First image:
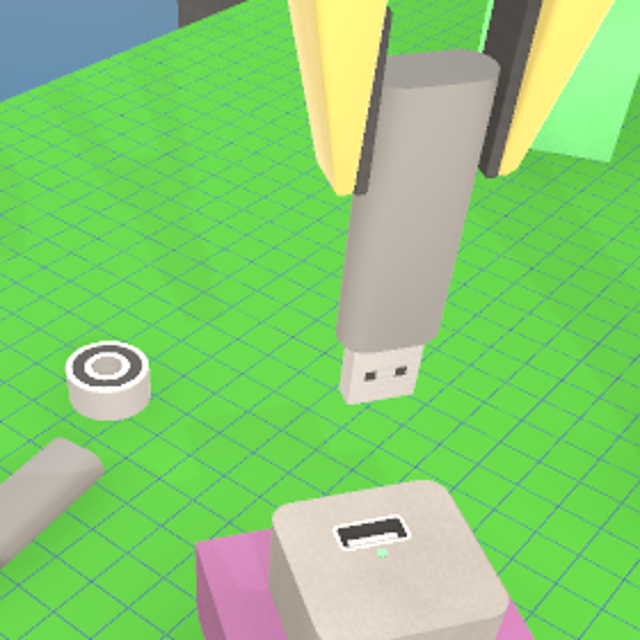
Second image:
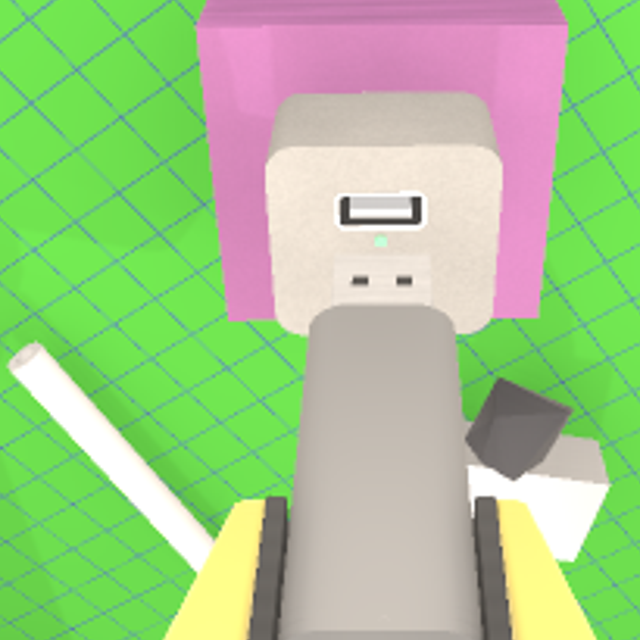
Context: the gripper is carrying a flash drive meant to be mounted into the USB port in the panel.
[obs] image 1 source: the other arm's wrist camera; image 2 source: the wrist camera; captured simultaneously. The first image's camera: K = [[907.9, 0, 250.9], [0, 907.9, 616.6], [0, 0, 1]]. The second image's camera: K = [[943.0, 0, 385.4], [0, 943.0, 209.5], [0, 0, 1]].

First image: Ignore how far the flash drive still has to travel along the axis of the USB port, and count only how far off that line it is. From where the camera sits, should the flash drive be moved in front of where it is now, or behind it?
in front

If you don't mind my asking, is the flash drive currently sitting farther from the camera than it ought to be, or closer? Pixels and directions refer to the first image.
farther

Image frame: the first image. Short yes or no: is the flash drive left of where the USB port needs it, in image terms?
Yes

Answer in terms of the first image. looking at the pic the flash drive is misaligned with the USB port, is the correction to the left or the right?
to the right

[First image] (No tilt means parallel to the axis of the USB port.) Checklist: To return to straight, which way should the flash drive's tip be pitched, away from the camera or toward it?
The tip should be pitched 3° toward the camera.
